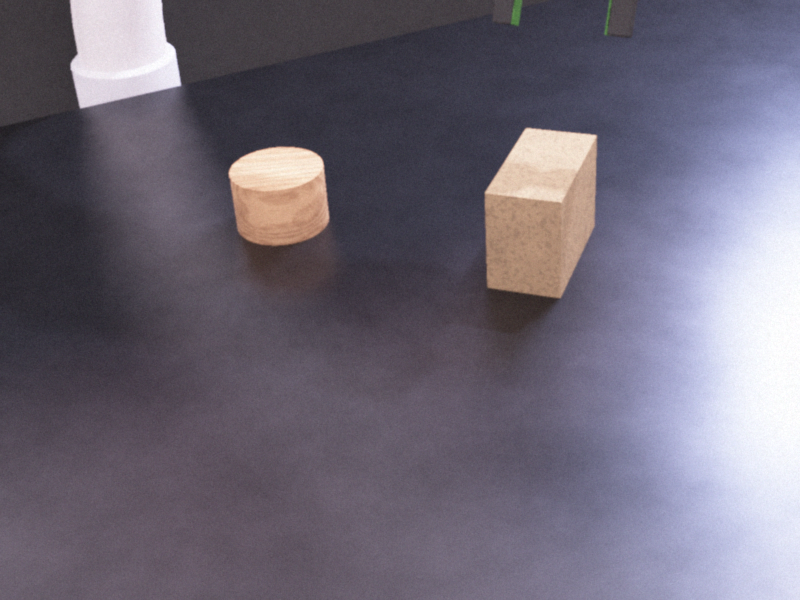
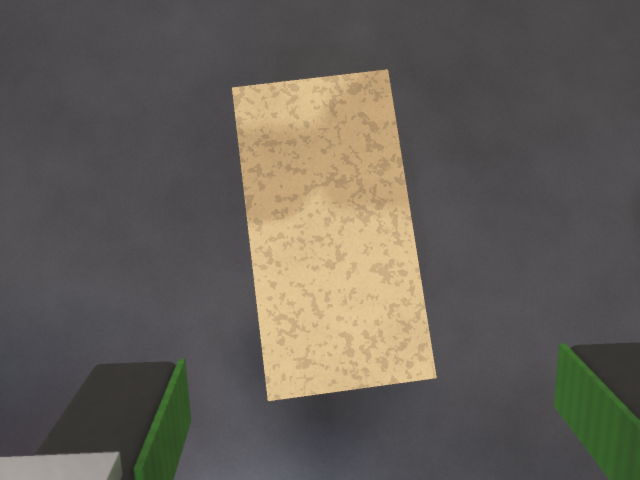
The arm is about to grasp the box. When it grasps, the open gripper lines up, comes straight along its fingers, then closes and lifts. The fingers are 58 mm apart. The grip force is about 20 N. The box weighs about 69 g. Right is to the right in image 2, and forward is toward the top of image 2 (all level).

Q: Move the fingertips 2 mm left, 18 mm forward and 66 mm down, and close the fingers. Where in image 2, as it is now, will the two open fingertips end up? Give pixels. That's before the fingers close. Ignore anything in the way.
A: (231, 300) and (445, 292)

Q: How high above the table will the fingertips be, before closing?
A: 71 mm

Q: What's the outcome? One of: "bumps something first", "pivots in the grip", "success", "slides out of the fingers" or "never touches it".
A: never touches it

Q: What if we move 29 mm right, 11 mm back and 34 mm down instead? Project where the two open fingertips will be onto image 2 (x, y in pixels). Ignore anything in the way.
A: (356, 430) and (630, 418)

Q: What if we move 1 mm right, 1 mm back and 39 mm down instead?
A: (228, 380) and (490, 369)

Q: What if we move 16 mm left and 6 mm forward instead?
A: (84, 349) and (451, 335)
